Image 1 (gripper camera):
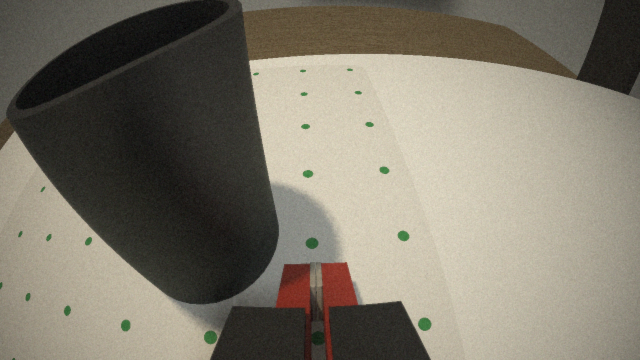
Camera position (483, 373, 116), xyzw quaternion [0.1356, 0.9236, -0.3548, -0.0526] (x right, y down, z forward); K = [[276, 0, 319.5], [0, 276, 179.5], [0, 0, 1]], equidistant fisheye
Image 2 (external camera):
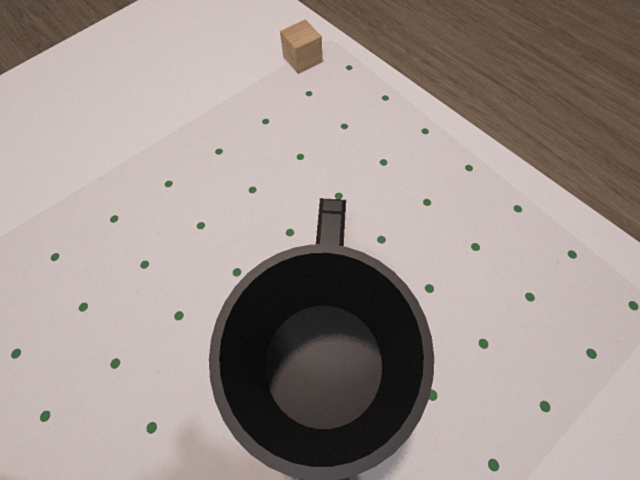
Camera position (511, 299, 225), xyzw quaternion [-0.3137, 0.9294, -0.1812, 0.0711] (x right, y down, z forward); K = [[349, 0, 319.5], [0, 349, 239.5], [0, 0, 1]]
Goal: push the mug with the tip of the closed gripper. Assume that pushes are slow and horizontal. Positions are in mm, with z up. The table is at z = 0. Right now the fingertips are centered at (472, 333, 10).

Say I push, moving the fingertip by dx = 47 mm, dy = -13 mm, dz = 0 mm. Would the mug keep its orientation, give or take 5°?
No.

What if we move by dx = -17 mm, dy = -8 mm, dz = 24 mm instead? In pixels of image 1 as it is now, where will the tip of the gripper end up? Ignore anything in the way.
(354, 219)

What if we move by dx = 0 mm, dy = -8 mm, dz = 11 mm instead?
(310, 251)
